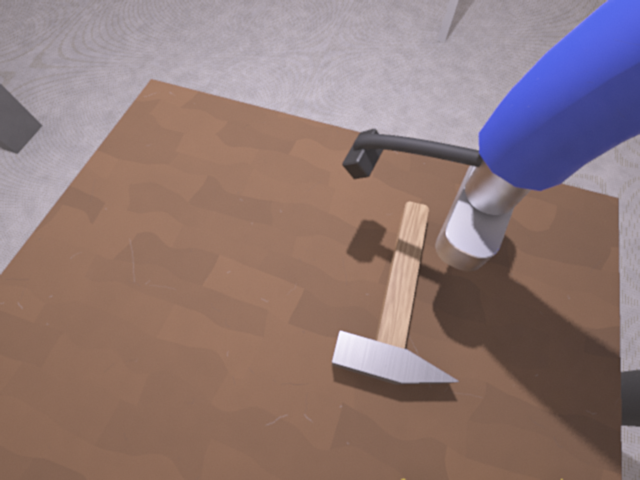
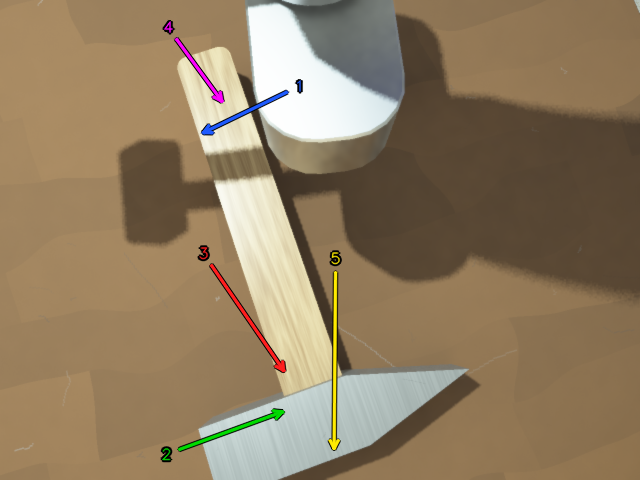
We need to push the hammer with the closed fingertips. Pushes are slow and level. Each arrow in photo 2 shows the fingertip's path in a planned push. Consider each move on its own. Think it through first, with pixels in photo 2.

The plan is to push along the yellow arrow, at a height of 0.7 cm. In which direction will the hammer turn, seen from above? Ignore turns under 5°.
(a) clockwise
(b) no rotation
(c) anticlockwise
Center of mass: [310, 400]
Path: [335, 272] to [334, 448]
Looking along the push, its line passes 1.2 cm left of the center of mass.
Pushing on the left turns it clockwise.
Answer: a

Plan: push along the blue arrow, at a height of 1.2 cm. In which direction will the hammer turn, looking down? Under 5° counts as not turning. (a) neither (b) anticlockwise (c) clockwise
Center of mass: [310, 400]
Path: [286, 92] to [203, 132]
Looking along the push, its line passes 14.7 cm right of the center of mass.
Pushing on the right turns it counterclockwise.
Answer: b
